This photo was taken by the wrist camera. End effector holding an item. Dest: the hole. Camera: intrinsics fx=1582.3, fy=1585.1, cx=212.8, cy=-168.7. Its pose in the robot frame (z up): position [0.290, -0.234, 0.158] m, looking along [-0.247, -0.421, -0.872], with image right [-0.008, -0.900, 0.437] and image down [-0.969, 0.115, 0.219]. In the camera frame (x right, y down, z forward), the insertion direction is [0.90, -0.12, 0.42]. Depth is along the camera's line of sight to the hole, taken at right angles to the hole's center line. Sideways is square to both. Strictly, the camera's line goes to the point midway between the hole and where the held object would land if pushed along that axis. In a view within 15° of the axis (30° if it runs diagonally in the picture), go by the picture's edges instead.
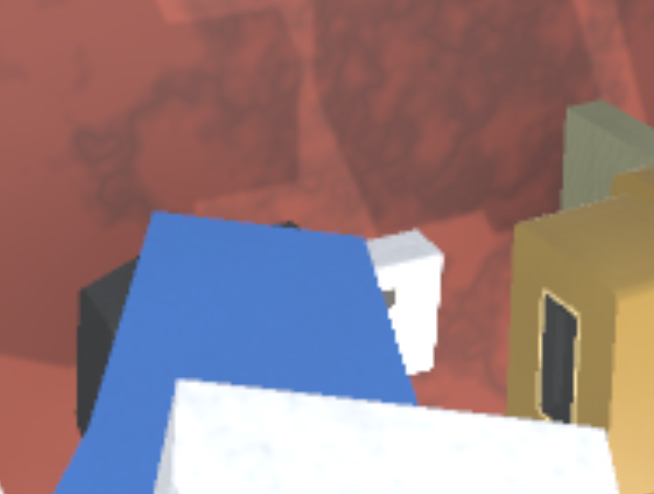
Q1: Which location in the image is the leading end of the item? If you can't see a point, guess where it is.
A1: (425,298)
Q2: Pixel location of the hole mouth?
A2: (558,364)
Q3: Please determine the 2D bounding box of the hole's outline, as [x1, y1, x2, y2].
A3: [539, 291, 577, 437]
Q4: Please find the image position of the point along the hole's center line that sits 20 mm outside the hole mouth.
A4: (369,424)
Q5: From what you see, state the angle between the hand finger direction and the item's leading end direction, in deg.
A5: 64.6°
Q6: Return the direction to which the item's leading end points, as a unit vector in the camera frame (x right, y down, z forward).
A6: [0.90, -0.08, 0.43]
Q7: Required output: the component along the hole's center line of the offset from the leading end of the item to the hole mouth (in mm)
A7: 10 mm
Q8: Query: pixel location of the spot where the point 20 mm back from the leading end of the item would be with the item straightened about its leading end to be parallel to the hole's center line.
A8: (229,354)
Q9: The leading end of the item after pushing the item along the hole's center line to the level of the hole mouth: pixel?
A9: (514,273)
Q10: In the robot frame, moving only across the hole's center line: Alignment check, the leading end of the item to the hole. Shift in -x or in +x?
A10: -x
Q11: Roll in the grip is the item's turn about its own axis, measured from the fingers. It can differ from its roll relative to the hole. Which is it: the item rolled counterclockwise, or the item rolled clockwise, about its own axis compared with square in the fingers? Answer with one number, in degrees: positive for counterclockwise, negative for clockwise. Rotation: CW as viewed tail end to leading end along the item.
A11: 17.7
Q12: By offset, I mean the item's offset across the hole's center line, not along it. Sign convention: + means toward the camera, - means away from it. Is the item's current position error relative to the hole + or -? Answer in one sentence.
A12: The error is -.
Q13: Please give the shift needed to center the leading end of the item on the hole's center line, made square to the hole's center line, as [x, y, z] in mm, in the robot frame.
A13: [-5.7, 0.0, 6.9]
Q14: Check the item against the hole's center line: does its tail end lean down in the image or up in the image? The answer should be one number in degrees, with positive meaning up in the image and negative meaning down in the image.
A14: 1.4
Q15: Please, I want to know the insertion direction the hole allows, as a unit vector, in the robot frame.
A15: [0.00, -1.00, 0.00]
